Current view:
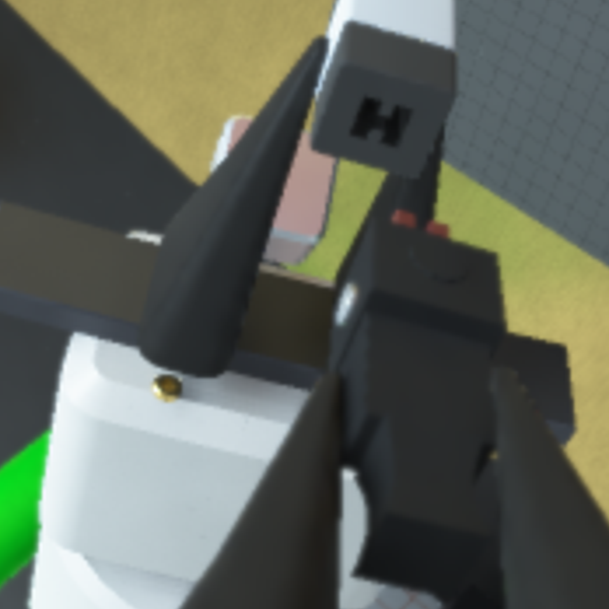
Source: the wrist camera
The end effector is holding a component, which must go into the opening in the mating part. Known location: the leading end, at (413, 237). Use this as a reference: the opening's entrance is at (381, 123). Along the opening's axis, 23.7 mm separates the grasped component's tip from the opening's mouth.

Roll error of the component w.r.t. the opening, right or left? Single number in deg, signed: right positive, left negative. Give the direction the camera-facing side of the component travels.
+2
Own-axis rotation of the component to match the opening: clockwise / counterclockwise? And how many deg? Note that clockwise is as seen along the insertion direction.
2° counterclockwise
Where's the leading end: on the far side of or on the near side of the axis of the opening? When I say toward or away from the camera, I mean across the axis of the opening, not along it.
near side
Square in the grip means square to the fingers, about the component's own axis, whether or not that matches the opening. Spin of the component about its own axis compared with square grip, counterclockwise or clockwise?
clockwise
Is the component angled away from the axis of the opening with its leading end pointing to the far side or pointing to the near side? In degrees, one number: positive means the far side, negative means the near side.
+9
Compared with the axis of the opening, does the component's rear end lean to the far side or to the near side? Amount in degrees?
9° to the near side
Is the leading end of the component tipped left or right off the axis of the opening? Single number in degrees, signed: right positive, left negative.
-1
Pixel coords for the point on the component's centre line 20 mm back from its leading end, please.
(415, 351)
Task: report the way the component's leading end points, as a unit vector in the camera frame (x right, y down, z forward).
[0.00, -0.51, 0.86]
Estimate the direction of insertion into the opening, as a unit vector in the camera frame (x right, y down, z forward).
[0.03, -0.63, 0.78]
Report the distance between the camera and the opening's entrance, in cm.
15.1 cm
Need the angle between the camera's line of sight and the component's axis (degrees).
35
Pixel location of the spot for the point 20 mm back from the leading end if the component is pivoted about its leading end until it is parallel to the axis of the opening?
(409, 372)
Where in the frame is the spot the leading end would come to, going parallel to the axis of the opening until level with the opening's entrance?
(416, 111)
